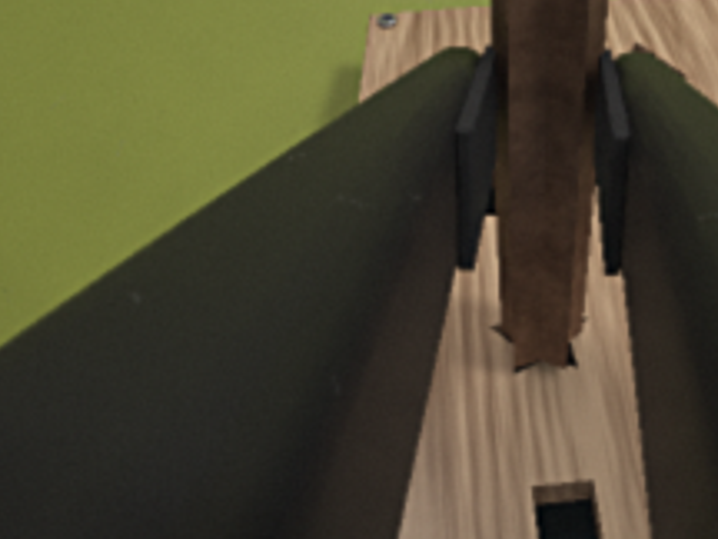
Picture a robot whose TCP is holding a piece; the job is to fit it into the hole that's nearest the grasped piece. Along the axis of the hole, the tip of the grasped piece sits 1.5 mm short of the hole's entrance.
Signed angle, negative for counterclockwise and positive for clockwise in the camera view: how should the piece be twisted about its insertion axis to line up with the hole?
-8°
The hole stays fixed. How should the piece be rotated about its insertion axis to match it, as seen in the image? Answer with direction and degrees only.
counterclockwise 8 degrees
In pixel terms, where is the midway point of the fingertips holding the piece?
(546, 103)
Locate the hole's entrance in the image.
(541, 335)
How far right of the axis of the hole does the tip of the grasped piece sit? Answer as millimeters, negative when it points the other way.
0.0
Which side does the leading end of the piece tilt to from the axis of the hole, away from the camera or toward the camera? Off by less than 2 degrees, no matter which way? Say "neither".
neither
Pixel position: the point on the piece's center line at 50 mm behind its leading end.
(546, 112)
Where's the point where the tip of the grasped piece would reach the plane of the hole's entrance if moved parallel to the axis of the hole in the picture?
(541, 347)
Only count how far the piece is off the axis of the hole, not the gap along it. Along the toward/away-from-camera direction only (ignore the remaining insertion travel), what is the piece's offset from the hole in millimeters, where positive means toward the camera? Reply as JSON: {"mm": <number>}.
{"mm": 2.6}
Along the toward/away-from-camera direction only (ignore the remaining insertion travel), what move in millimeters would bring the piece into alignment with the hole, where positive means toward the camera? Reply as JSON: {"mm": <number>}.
{"mm": -2.6}
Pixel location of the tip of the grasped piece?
(541, 342)
